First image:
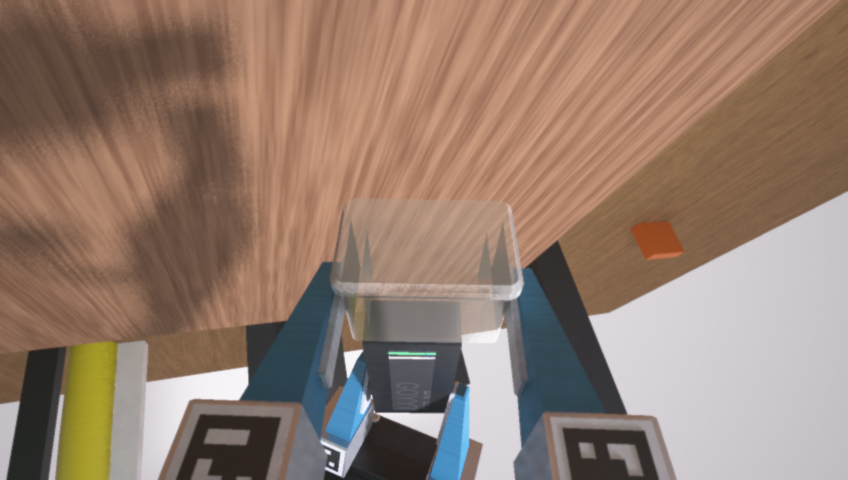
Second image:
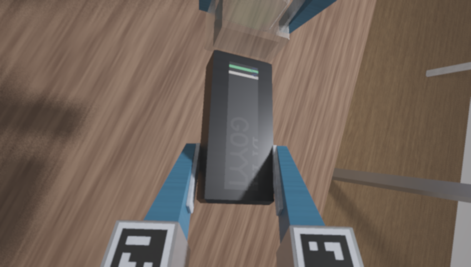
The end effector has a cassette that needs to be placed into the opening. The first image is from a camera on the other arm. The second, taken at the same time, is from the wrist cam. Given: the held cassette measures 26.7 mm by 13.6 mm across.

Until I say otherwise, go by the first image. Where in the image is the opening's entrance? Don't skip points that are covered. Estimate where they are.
(425, 302)
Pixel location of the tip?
(412, 319)
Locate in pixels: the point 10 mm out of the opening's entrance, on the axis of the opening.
(424, 321)
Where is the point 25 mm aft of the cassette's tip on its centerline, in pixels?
(412, 357)
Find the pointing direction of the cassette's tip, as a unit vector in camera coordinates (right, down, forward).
[0.03, -0.63, -0.78]
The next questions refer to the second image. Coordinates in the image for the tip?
(238, 62)
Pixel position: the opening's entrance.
(245, 44)
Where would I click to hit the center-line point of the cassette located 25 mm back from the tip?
(237, 114)
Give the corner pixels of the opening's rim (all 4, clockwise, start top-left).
(221, 26), (279, 42), (264, 59), (213, 46)
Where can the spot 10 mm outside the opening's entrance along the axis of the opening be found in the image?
(245, 63)
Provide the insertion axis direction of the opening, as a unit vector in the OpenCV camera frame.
[0.01, -0.96, 0.28]
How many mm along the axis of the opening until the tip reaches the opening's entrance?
10.2 mm
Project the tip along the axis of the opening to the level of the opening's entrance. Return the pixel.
(238, 43)
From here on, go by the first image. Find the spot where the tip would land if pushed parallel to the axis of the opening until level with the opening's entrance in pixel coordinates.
(412, 300)
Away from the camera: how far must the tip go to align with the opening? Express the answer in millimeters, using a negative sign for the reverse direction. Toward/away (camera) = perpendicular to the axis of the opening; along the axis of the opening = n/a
-0.6
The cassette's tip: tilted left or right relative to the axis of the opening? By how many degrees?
1° right
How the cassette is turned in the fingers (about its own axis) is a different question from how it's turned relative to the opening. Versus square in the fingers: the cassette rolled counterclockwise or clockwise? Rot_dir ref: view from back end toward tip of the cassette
clockwise
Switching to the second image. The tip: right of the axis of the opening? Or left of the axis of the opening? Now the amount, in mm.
3.2 mm left
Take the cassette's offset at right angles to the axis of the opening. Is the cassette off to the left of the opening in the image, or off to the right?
It's off to the left.
